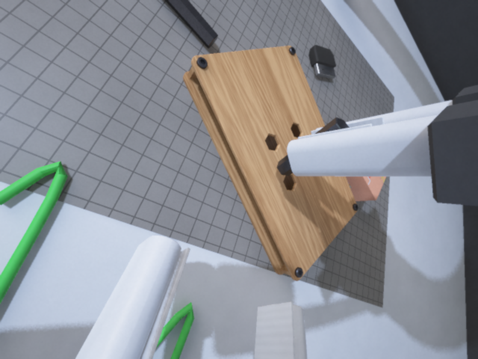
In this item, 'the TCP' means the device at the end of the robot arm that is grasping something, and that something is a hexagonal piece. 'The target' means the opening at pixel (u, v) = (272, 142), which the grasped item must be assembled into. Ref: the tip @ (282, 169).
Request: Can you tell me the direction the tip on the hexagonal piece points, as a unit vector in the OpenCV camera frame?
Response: [-0.48, 0.42, 0.77]
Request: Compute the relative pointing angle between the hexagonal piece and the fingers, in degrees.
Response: 26°
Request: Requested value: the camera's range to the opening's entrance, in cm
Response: 14.5 cm
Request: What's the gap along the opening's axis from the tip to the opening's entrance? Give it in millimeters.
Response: 8.1 mm
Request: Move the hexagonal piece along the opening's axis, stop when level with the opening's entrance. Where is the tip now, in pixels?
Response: (274, 171)
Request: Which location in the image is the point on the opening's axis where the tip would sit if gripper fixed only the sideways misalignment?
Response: (280, 138)
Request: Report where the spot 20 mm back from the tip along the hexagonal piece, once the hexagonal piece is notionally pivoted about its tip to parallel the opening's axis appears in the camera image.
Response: (307, 162)
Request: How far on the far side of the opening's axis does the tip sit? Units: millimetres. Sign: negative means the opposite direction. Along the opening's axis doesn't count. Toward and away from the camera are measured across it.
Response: -7.2
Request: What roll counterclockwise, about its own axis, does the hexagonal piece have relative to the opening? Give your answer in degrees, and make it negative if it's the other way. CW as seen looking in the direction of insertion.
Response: -2
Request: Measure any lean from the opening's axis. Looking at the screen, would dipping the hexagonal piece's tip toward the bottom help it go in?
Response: No
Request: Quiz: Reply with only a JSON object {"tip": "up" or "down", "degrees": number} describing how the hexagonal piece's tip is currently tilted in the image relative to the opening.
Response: {"tip": "down", "degrees": 16}
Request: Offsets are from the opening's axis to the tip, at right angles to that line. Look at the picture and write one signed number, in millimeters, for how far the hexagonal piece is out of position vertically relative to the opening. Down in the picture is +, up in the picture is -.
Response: +19.2 mm
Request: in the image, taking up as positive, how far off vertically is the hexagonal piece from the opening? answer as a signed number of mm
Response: -19.2 mm
